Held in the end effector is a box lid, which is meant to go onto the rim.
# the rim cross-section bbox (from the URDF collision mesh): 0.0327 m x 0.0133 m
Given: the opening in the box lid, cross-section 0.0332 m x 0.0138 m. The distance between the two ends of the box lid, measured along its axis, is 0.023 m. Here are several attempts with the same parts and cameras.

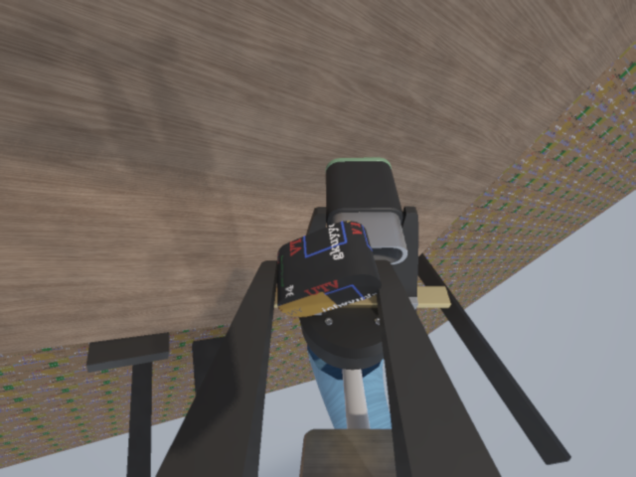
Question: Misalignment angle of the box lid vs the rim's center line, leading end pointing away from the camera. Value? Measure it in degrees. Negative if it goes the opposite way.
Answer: -0.8

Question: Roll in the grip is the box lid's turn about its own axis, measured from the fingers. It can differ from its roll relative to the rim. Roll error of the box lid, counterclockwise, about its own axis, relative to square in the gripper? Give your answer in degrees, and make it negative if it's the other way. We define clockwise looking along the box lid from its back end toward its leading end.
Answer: 25.3

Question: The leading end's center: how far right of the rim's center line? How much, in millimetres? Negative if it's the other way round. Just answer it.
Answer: -19

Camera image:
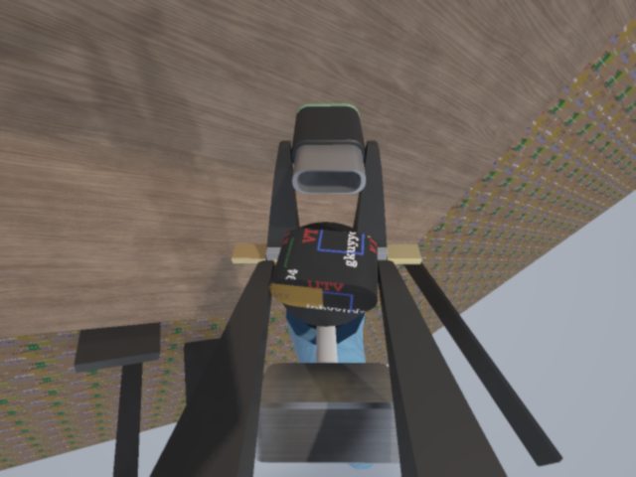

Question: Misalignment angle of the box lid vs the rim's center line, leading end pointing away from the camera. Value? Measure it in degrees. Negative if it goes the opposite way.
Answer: 1.3

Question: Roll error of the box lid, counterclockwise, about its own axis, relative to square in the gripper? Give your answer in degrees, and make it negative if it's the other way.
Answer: 0.7

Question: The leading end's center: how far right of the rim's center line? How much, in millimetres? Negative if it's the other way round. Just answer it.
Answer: 0

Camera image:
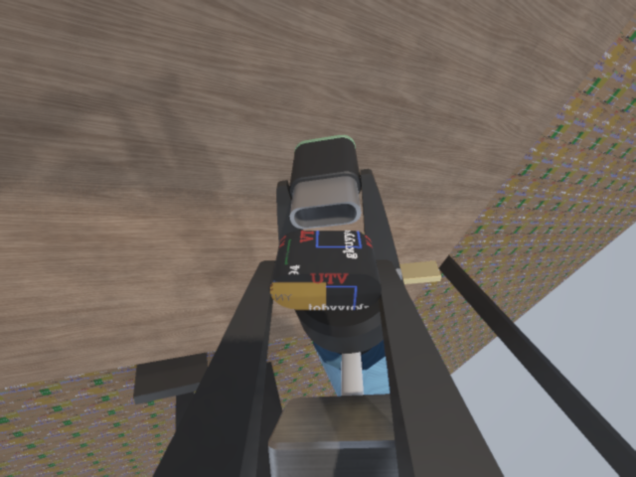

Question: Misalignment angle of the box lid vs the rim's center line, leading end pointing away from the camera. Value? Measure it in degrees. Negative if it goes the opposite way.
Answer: 7.2

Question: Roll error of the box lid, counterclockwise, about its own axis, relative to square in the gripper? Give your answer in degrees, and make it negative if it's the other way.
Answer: 0.0

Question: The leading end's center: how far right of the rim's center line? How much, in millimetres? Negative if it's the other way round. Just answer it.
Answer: 0

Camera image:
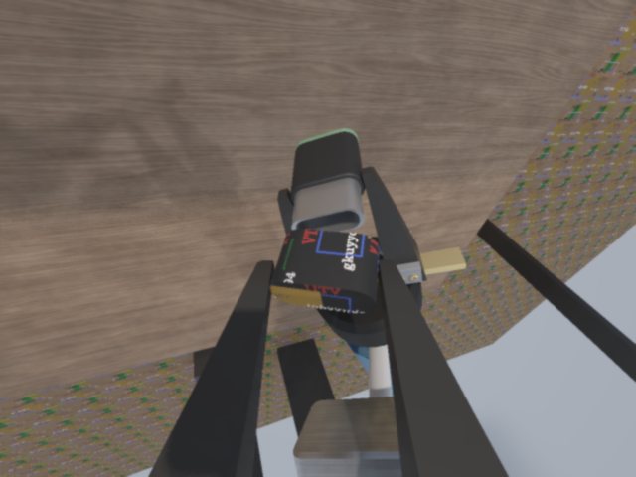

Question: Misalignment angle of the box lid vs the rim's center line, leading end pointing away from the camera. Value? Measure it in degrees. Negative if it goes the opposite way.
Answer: -3.1

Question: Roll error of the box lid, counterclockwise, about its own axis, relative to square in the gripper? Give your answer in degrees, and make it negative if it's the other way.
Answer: 4.5

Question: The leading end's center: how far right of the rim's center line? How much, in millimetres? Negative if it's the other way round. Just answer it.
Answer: 1

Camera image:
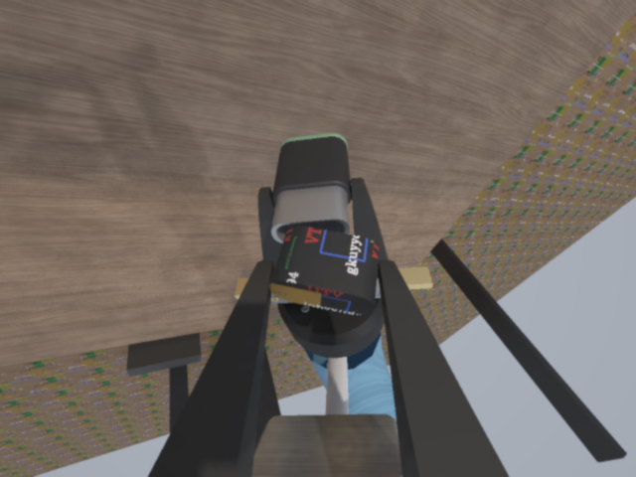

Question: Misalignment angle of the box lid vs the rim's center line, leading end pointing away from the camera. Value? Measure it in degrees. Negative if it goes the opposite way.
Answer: -5.5

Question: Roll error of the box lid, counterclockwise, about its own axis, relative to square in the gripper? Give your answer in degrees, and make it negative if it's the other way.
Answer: -3.3

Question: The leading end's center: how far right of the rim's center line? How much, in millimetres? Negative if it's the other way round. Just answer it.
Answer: 9

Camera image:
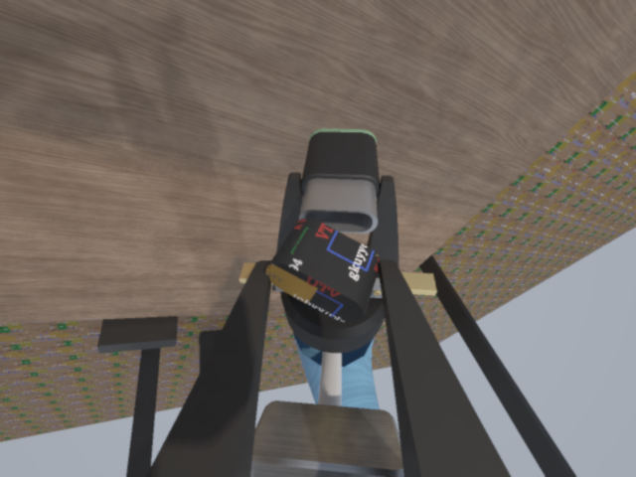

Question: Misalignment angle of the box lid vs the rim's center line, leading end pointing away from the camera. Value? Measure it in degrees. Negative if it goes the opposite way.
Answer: 2.1

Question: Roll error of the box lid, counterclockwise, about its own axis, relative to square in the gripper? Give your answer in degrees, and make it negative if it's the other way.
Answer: -19.1

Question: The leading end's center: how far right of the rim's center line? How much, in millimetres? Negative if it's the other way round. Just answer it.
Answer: 0

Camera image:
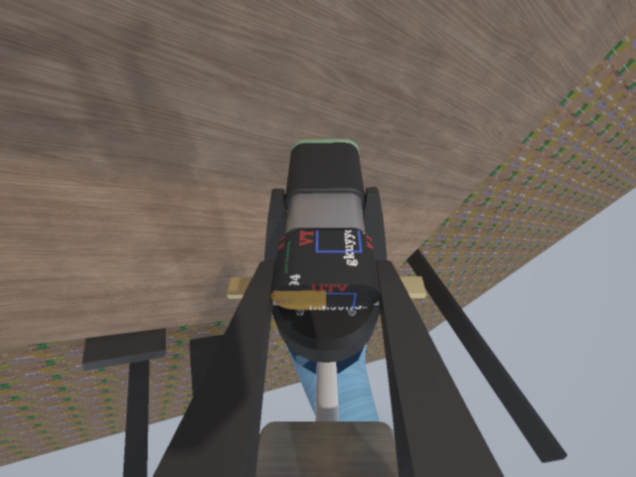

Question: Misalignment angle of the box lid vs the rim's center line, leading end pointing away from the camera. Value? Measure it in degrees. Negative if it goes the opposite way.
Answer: 0.0

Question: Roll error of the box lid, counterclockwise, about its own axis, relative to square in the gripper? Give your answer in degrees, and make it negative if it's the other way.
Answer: 0.0

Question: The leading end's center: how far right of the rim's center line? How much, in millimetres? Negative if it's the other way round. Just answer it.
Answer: 0
